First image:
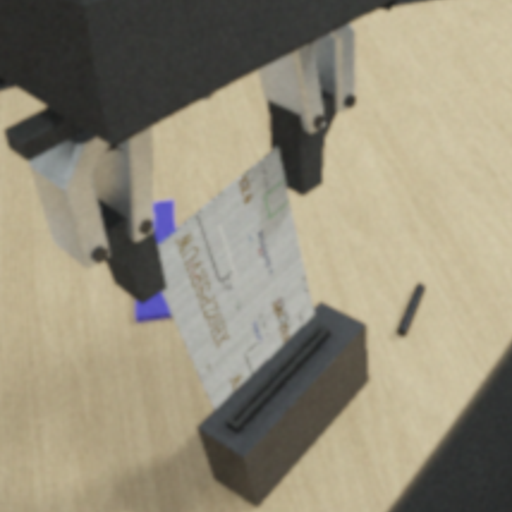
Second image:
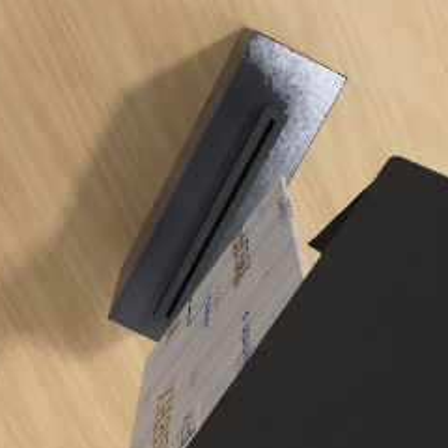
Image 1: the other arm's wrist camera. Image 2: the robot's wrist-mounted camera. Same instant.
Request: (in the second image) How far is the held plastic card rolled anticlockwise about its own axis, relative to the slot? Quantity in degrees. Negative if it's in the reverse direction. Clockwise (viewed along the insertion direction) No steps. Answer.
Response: -6
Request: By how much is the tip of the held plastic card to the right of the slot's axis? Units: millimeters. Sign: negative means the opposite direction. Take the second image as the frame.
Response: -2.9
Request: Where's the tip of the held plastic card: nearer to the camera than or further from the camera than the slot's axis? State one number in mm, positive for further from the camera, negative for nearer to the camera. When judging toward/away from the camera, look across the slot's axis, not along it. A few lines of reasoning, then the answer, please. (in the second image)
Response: The second image: tip at x=210, y=273, slot at x=217, y=222
The first image: tip at x=265, y=360, slot at x=279, y=373
Let g be the gap along the axis, d the offset away from the second image's camera, and s the offset to the right in the second image
s ≈ -2.9 mm
In the second image it looks 10.8 mm out along the axis: 0.27 g + 0.96 d + 0.03 s = 10.8
In the first image it looks 5.6 mm out along the axis: 0.62 g - 0.76 d - 0.18 s = 5.6
Solving: g = 16.4 mm, d = 6.7 mm
=> 6.7
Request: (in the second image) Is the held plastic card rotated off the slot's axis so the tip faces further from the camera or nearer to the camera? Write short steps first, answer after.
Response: If it were straight, the held plastic card would be seen about 19° from end-on
It's seen about 25° from end-on
Its rear end leans 25 - 19 = 6° further from the camera, so its tip points nearer to the camera
=> nearer
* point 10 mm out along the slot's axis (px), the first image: x=276, y=357
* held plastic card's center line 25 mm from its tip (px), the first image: x=252, y=320
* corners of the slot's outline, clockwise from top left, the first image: x=318, y=330, x=321, y=331, x=237, y=419, x=234, y=417
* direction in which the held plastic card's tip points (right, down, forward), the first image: [0.09, 0.66, 0.74]
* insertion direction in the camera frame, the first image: [0.03, 0.73, 0.68]
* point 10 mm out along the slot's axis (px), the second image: x=219, y=234
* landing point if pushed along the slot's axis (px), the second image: x=208, y=250
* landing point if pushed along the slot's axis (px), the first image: x=270, y=386
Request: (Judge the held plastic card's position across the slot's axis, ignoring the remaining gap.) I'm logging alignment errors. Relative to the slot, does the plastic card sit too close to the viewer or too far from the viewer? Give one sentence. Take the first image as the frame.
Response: It sits too close to the viewer.
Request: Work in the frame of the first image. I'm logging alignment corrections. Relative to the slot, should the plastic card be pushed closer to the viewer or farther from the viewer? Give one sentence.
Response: It should be pushed farther from the viewer.
